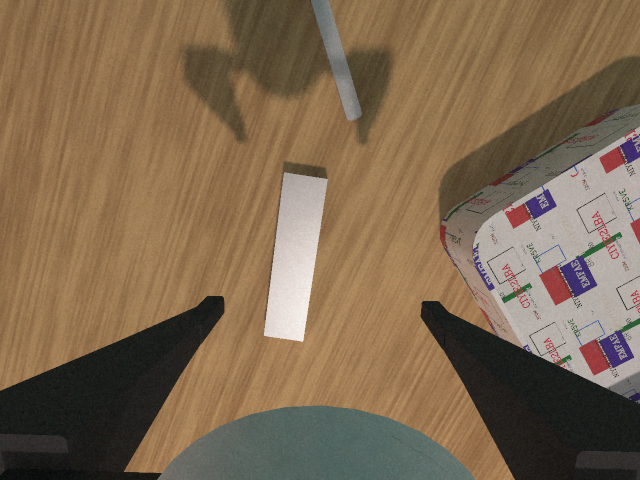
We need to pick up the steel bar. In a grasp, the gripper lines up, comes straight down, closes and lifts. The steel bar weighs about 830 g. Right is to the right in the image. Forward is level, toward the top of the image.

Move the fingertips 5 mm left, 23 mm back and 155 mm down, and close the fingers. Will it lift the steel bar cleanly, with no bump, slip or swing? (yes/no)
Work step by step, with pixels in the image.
Open fingertips: (271, 261) and (366, 263)
Their height above the table: 4 mm
Way in: clear.
The fingers overlap it by 14 mm from their tips.
Width at the pads: 37 mm
Once gripped, the pads press on it head-on.
Weight: about 830 g
Center of mass: (294, 259), 5 mm horizontally from the middle of where it's gripped
The pads can hold that.
Answer: yes
